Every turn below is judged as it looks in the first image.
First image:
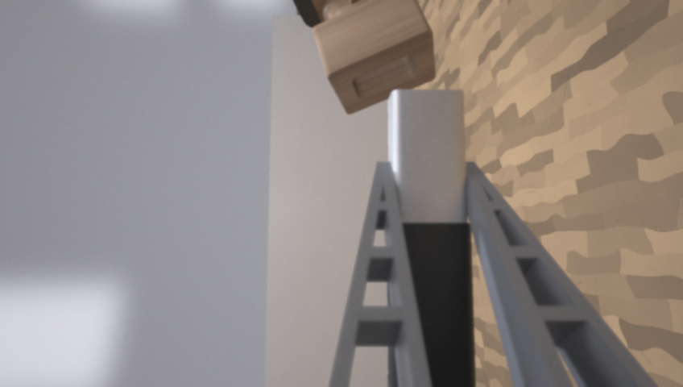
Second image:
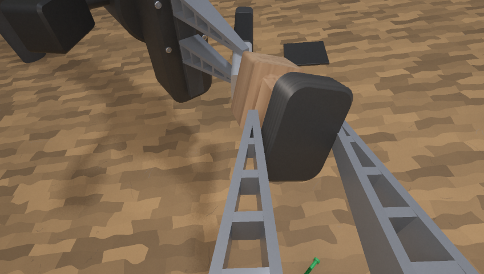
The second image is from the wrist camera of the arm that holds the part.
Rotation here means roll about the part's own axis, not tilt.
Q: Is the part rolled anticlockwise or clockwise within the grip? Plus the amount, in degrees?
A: anticlockwise, 12 deg
